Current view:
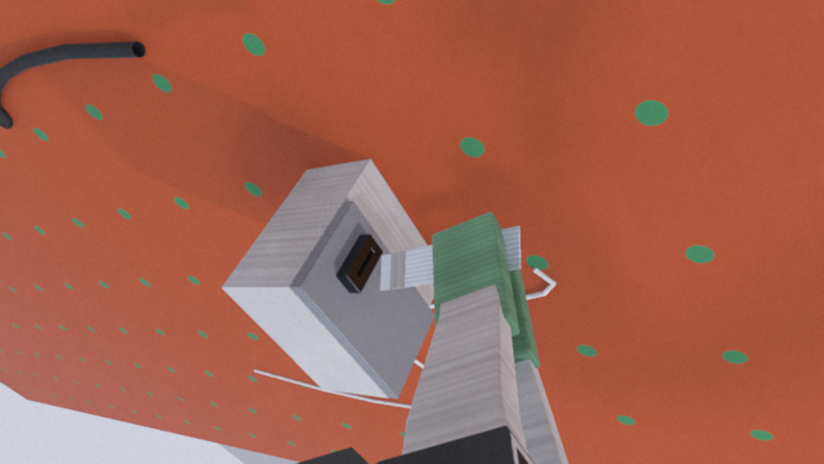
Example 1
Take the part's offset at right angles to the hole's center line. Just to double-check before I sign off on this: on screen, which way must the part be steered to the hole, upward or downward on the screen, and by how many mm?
Upward, 3.4 mm
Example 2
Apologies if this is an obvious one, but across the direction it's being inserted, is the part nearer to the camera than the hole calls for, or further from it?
nearer
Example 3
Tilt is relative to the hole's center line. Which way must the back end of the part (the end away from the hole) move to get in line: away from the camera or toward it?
Away from the camera
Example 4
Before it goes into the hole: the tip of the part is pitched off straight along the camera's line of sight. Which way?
Away from the lens
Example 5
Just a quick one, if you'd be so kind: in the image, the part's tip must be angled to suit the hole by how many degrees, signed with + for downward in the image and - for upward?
-7°
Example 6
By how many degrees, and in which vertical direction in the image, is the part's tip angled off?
7° down
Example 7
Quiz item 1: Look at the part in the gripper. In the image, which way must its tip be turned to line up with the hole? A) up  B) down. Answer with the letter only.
A
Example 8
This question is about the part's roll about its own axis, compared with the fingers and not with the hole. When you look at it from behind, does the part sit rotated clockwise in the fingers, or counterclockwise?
counterclockwise
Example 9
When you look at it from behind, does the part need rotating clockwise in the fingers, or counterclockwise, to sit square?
clockwise
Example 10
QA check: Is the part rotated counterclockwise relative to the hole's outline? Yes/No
Yes
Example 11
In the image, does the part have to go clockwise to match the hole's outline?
Yes.
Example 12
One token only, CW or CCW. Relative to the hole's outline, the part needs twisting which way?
CW
